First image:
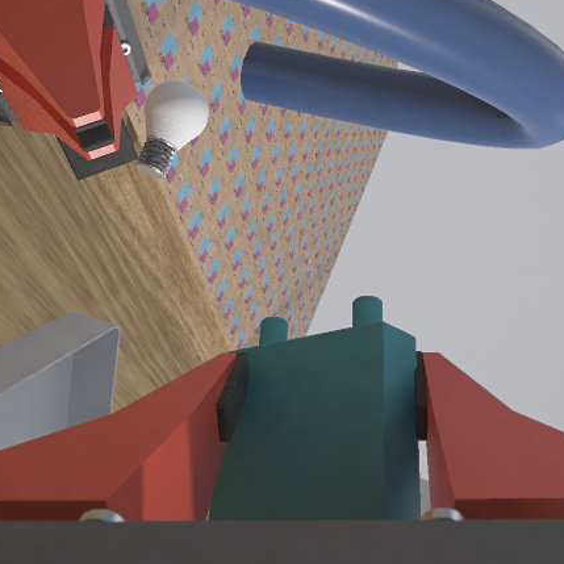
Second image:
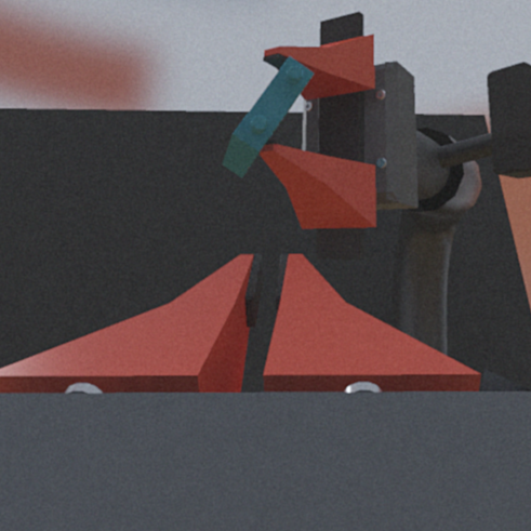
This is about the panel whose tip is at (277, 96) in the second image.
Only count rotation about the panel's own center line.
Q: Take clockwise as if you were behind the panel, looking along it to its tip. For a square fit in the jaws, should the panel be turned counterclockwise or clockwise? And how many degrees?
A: 32° clockwise
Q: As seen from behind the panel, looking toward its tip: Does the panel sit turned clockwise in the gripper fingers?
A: no
